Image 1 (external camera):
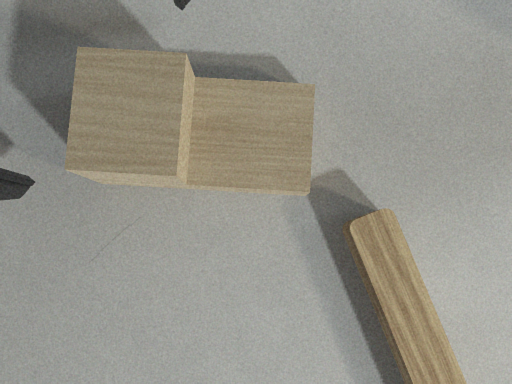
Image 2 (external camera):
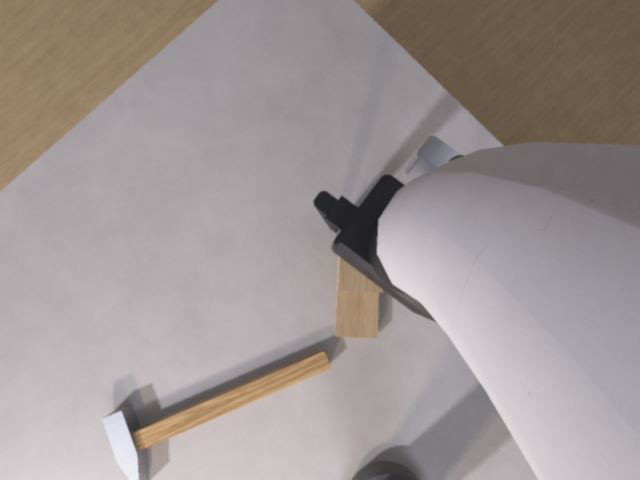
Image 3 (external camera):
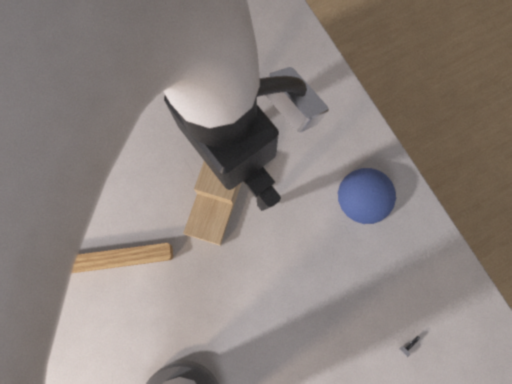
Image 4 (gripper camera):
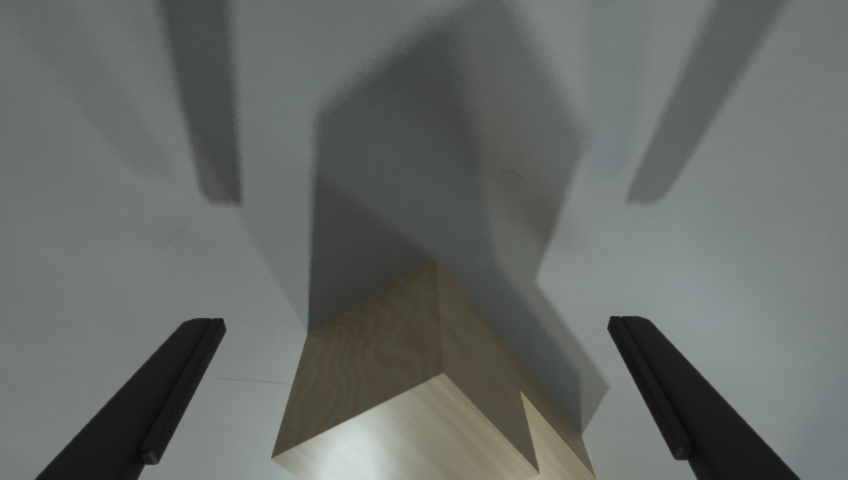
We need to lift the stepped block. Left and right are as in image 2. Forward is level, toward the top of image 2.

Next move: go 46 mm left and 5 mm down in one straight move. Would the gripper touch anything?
Yes
